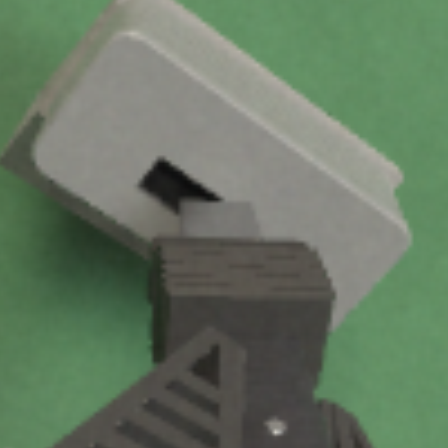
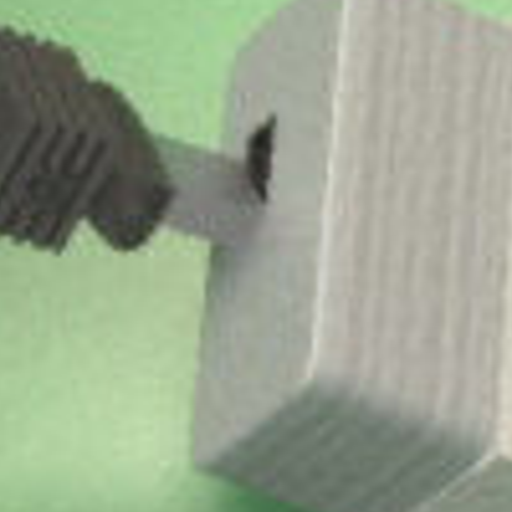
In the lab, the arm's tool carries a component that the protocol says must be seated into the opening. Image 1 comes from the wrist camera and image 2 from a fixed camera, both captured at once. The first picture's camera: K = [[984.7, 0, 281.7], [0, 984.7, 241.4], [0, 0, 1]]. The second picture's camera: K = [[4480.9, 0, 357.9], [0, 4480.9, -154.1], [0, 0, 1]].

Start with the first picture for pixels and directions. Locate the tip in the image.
[213, 216]

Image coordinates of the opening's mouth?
[179, 193]

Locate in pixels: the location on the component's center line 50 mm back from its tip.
[265, 419]

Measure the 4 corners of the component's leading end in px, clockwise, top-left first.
[180, 199], [249, 202], [245, 232], [178, 230]

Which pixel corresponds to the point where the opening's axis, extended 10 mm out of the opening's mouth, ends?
[178, 221]

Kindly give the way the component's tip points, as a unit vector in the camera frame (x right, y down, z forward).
[-0.18, -0.48, 0.86]

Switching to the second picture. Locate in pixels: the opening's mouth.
[257, 169]

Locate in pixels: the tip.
[241, 205]

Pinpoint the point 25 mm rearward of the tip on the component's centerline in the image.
[52, 145]

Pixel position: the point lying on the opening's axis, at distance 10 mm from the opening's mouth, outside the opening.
[181, 139]

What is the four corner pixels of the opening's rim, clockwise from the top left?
[248, 139], [274, 116], [266, 200], [239, 222]

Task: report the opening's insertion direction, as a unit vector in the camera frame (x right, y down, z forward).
[0.84, 0.37, 0.38]

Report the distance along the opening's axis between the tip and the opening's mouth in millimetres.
1.8 mm

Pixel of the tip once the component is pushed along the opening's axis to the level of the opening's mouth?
[255, 211]

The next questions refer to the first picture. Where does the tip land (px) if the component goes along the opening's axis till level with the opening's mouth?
[213, 211]

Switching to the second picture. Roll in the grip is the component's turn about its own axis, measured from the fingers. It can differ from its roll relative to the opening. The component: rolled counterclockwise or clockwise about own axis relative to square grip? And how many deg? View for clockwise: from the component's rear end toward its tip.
Counterclockwise, 31°

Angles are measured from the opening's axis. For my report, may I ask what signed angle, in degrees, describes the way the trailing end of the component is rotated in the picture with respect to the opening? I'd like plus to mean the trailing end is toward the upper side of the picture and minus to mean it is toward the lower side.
-4°

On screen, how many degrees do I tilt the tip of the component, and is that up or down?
4°, down

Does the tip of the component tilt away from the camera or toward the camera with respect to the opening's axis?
Away

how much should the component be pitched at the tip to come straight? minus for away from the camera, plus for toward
+6°

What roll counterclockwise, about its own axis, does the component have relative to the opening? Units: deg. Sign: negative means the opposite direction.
+31

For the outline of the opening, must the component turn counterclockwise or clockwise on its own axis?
Clockwise

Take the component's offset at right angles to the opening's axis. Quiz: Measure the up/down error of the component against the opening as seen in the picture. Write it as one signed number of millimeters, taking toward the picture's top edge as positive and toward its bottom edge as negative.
-4.4 mm

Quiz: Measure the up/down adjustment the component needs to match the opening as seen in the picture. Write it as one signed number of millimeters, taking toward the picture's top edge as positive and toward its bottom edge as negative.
+4.4 mm

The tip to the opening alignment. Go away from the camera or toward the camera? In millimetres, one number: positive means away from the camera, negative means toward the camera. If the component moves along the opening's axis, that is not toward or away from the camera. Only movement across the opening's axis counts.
+4.1

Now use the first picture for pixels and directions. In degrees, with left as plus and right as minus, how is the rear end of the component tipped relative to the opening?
-7°

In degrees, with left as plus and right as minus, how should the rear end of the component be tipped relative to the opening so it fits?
+7°

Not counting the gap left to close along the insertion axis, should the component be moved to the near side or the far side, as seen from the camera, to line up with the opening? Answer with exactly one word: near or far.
near

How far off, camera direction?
2.8 mm too far from the camera.
